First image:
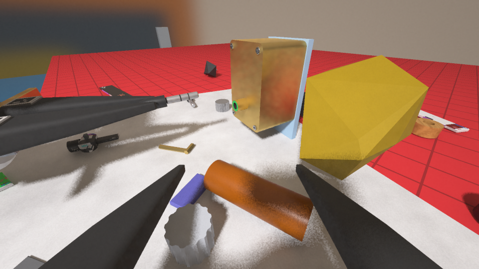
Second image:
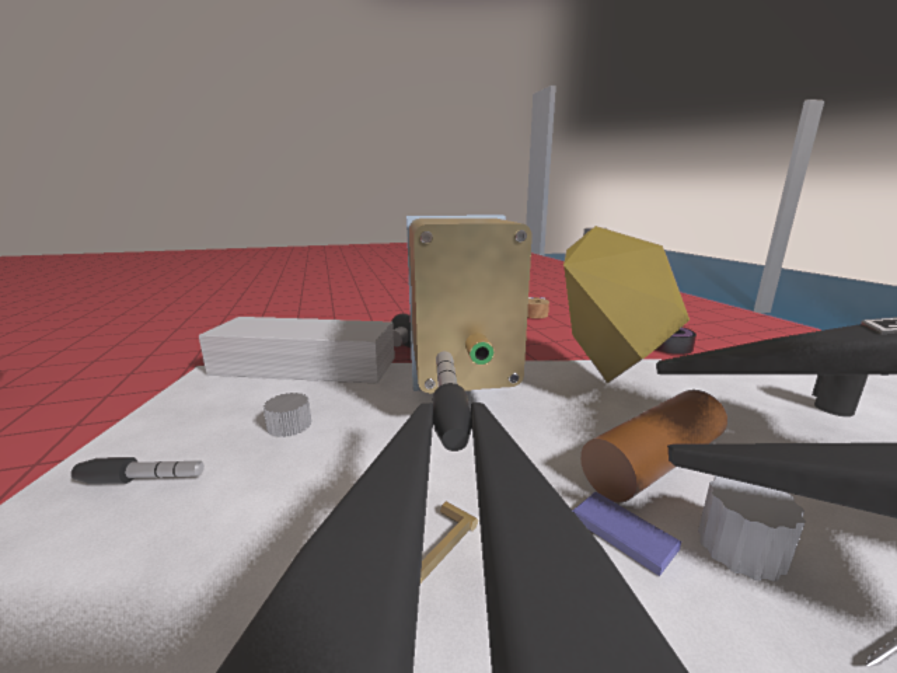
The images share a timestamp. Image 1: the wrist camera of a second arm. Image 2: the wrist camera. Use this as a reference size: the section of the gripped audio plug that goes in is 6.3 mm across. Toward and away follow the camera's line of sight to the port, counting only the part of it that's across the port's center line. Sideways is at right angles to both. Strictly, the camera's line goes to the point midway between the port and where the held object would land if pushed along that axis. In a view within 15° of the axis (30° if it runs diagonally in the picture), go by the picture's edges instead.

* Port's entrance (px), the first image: [235, 105]
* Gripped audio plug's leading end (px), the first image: [198, 94]
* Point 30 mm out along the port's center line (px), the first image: [206, 112]
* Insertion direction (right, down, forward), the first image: [0.85, -0.28, 0.45]
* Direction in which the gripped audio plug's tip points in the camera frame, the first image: [0.88, -0.28, 0.38]
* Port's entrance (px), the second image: [482, 353]
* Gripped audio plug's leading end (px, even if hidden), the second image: [444, 358]
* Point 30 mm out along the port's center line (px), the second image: [498, 381]
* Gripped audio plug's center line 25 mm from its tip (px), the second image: [448, 390]
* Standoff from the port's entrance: 29.3 mm
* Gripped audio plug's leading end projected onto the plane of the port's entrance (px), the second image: [435, 333]
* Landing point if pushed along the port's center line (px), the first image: [224, 89]

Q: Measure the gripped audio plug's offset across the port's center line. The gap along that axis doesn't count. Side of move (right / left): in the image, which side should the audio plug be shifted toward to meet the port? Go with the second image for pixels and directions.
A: Right

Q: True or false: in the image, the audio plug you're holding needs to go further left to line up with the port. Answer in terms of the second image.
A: False

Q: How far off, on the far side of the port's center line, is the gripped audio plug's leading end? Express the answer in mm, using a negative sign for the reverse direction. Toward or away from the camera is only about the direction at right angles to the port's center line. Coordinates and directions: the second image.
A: -18.5

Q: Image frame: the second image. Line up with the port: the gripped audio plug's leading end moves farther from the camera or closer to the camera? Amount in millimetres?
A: 18.5 mm farther

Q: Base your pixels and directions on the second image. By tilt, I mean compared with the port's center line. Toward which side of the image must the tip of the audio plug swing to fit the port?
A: Left

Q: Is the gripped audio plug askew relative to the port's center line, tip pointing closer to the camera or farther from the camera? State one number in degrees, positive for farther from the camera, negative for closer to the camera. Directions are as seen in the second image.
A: 0

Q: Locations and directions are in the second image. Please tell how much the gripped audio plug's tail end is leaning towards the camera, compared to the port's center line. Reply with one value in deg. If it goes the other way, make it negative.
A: 0

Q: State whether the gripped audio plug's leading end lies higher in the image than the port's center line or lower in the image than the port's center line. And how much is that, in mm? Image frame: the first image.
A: 18.3 mm higher

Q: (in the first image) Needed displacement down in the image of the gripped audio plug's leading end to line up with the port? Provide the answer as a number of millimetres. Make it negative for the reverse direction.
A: 18.3

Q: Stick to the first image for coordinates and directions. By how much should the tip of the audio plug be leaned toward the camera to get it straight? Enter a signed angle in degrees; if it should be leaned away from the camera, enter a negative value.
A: -4°

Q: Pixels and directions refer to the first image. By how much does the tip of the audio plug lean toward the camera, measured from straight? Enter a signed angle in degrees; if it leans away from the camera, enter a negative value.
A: 4°
